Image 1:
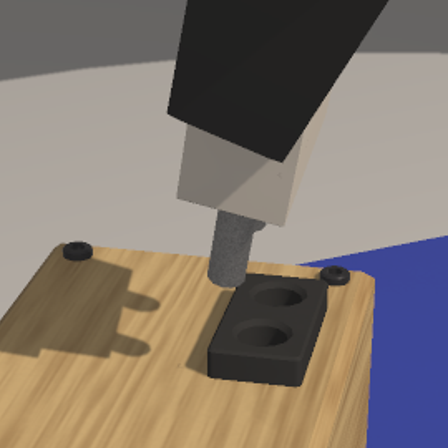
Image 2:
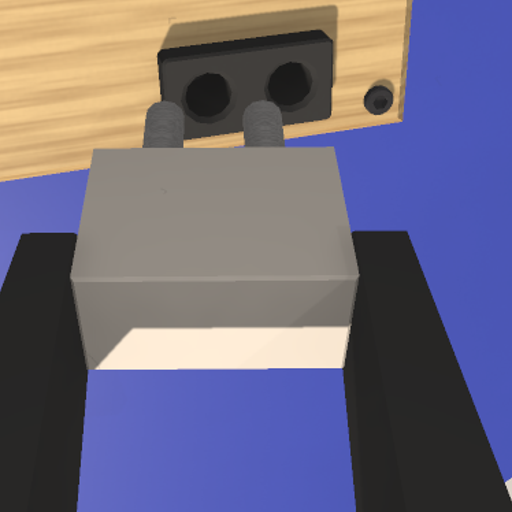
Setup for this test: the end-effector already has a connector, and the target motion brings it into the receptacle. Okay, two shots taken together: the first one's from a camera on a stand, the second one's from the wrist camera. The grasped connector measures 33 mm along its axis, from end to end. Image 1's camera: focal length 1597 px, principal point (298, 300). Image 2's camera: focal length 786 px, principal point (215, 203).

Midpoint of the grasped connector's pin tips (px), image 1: (237, 247)
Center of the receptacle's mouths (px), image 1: (270, 312)
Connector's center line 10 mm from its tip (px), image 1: (248, 185)
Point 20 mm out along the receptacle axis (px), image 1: (273, 175)
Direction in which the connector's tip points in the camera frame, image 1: [-0.17, 0.75, 0.64]
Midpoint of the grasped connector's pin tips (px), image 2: (213, 116)
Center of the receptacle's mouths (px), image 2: (251, 91)
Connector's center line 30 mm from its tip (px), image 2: (214, 298)
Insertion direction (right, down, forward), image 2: [-0.22, -0.49, 0.84]
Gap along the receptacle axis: 13.0 mm
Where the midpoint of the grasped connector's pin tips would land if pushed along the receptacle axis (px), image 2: (192, 78)
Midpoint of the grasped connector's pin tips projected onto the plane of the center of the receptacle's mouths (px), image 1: (236, 337)
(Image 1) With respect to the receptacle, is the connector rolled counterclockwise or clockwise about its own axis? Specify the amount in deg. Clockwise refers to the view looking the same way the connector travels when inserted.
Clockwise, 1°
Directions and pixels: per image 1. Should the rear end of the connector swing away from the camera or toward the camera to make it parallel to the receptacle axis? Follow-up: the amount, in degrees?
Away, 15°
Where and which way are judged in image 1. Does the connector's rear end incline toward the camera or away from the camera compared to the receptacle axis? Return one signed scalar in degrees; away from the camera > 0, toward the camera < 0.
-15
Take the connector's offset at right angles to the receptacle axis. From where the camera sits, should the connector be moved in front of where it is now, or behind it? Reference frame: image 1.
behind
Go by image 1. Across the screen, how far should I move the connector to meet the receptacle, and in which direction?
4.5 mm to the right
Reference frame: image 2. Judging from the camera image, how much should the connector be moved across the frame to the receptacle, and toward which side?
8.4 mm toward the right
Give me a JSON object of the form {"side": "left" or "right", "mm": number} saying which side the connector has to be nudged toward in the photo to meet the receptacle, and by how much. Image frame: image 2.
{"side": "right", "mm": 8.4}
